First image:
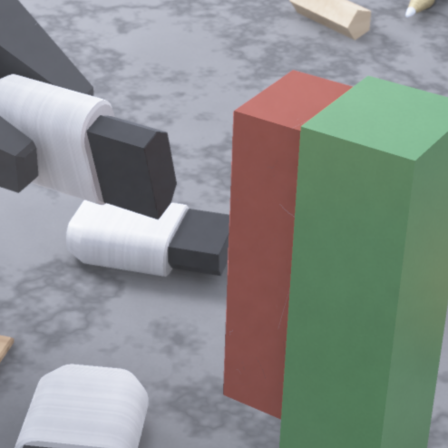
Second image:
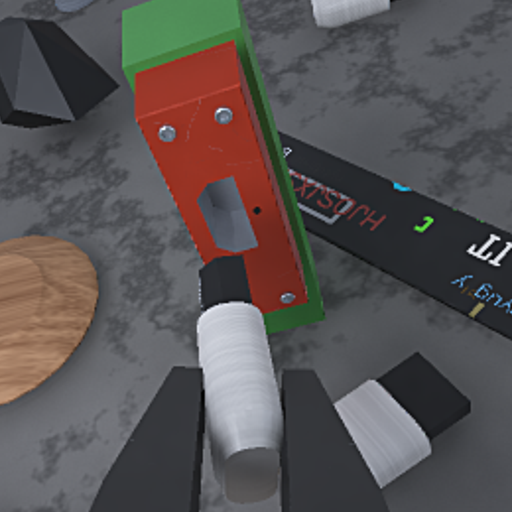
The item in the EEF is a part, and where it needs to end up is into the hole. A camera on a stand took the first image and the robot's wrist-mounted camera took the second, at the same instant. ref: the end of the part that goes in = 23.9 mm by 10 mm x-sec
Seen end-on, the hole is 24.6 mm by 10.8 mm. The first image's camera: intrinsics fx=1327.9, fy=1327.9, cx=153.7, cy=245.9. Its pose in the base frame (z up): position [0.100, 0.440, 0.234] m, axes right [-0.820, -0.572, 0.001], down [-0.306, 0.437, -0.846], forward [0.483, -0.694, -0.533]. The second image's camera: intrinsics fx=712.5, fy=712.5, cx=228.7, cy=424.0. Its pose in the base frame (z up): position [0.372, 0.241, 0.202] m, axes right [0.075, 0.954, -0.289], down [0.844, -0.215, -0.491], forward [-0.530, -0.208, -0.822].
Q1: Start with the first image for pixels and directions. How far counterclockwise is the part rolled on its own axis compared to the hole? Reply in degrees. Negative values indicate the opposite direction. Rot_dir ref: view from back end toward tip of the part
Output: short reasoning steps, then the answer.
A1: Across its tip, its midline runs from [151, 185] to [172, 158]
Matched to the hole, that would run from [151, 180] to [173, 163]
So it's rolled about 17° clockwise
Answer: -17
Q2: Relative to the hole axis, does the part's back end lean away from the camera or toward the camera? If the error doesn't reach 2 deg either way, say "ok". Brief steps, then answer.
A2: Tip at [162, 171]
30 mm back along its center line: [59, 140]
If it were straight, that would be at [63, 138]
The difference has a component of 3.4 px toward the camera
At about 2.27 px/mm, that's 3.4 / 2.27 = 1.5 mm
Its back end leans asin(1.5 / 30) = 3° that way, so its tip points away from the camera
Answer: Toward
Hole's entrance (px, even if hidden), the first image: [259, 225]
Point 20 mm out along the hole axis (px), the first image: [186, 199]
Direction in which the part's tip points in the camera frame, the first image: [0.85, 0.28, -0.44]
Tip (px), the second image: [221, 293]
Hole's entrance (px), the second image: [226, 218]
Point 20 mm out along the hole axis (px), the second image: [232, 275]
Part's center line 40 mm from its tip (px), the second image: [245, 436]
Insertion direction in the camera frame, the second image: [-0.07, -0.84, 0.53]
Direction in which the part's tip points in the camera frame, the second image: [-0.13, -0.83, 0.54]
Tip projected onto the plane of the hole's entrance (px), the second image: [213, 210]
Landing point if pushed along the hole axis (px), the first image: [265, 206]
